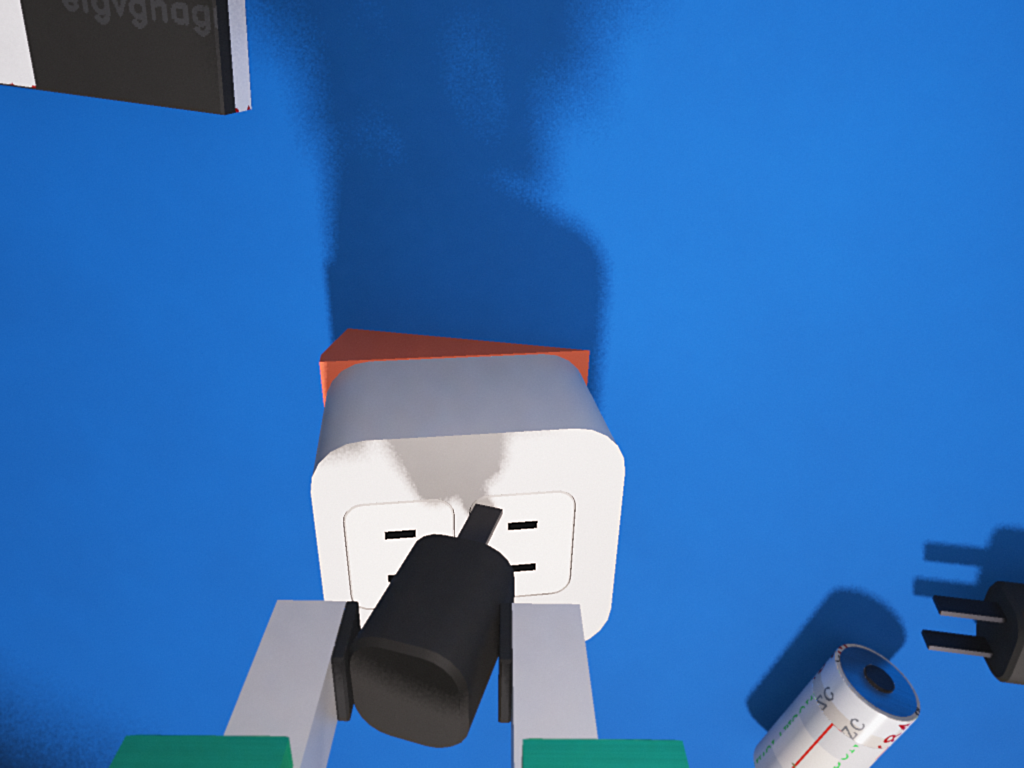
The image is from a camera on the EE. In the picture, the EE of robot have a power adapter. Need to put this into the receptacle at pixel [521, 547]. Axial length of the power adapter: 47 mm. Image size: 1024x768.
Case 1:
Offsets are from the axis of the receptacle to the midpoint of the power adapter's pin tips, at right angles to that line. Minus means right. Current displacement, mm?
6.5 mm
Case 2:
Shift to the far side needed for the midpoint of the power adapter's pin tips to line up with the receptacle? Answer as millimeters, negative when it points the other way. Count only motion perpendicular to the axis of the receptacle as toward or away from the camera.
11.3
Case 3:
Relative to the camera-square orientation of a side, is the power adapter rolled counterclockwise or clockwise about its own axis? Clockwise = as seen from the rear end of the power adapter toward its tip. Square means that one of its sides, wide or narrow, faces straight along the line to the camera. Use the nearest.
Counterclockwise
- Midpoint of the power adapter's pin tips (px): (489, 530)
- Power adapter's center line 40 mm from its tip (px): (420, 668)
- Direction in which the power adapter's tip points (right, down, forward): [0.28, -0.45, 0.85]
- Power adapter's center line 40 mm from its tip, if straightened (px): (515, 670)
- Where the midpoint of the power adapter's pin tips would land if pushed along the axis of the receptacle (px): (486, 515)
